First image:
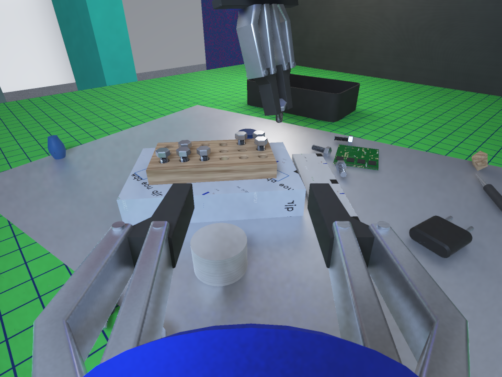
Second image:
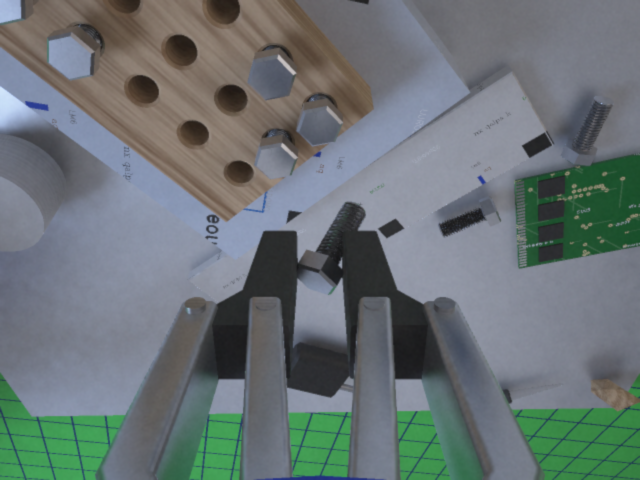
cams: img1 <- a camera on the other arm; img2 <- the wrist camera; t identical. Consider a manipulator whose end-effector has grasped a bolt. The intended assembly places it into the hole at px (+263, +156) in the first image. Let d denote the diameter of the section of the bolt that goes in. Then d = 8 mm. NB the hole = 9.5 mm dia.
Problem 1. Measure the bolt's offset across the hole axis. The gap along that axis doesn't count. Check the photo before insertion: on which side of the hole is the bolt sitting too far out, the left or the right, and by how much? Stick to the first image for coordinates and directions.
The right, 16.2 mm
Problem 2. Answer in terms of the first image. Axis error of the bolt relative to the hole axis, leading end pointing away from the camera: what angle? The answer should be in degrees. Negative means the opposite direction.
32
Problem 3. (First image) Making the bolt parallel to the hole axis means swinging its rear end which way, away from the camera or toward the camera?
away
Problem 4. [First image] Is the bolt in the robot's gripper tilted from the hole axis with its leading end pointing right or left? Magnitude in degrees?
right, 1 deg
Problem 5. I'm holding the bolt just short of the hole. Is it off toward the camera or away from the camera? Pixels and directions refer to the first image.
It's off away from the camera.
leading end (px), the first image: (279, 120)
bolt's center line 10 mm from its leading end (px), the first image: (279, 114)
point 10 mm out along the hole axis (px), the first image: (263, 147)
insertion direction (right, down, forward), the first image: [0.01, 0.86, 0.52]
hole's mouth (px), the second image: (239, 173)
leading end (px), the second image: (354, 209)
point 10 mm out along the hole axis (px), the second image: (236, 190)
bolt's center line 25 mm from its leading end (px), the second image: (317, 274)
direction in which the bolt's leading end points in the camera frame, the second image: [0.45, -0.76, 0.47]
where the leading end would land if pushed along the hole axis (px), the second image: (350, 161)
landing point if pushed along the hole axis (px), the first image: (278, 143)
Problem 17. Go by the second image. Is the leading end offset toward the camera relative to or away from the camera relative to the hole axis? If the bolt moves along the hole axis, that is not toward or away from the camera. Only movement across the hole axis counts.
toward
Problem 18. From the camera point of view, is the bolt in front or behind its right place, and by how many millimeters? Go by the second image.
In front, 8.2 mm
